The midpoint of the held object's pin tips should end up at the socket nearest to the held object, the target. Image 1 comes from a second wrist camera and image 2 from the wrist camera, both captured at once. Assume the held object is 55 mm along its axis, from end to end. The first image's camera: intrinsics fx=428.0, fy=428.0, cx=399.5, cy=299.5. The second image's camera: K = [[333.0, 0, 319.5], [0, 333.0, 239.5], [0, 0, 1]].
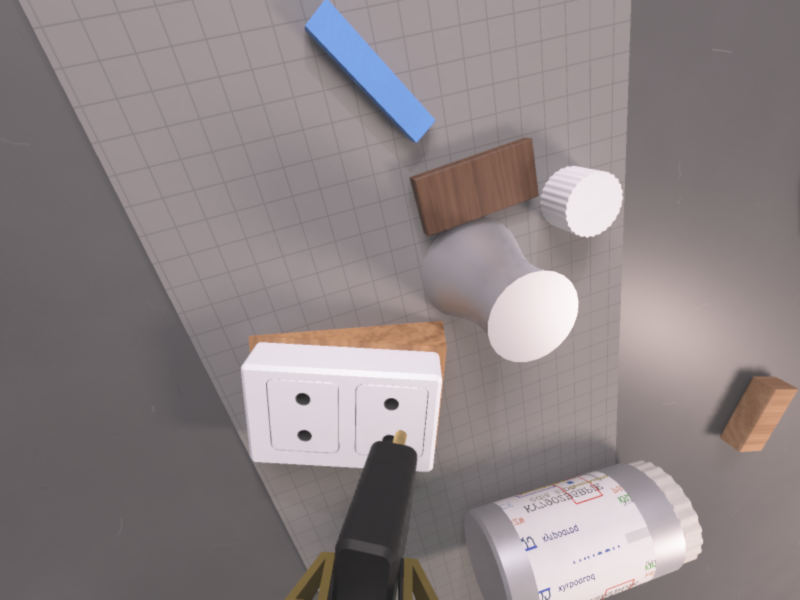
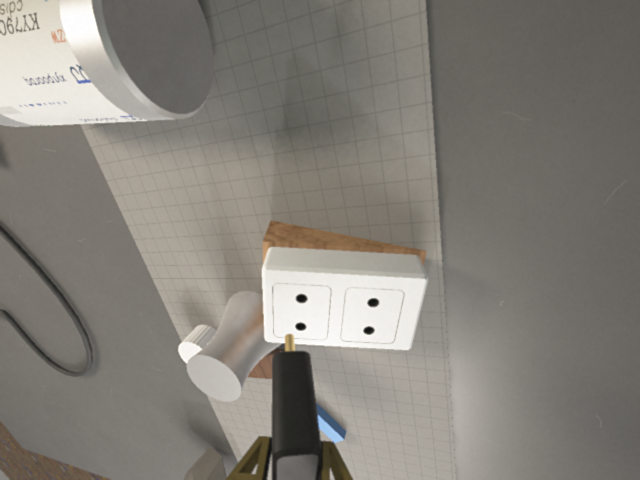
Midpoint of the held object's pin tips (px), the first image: (399, 455)
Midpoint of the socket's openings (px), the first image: (390, 422)
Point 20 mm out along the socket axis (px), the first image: (388, 457)
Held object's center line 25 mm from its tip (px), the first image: (385, 508)
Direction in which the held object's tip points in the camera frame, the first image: [0.17, -0.34, 0.93]
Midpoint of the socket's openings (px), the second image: (301, 313)
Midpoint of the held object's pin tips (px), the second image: (288, 350)
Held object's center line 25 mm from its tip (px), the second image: (291, 399)
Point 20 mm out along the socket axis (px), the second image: (297, 341)
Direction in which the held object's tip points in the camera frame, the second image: [-0.12, -0.52, 0.85]
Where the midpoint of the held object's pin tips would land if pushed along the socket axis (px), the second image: (293, 317)
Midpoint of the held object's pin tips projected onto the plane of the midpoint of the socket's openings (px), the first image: (400, 416)
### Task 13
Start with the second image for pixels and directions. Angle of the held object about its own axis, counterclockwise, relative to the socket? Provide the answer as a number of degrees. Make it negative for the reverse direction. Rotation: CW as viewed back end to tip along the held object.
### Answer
-2
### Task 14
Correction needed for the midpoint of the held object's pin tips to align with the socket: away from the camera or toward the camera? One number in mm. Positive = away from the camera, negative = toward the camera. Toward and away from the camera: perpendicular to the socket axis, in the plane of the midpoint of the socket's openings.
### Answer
-4
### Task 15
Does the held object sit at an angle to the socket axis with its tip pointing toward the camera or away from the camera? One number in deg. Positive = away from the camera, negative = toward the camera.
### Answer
-2
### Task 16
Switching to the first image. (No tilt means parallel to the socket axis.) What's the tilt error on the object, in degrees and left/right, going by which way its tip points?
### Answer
9° right
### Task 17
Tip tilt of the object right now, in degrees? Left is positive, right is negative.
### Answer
-9°
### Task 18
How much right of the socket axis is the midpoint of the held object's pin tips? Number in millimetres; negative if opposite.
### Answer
4
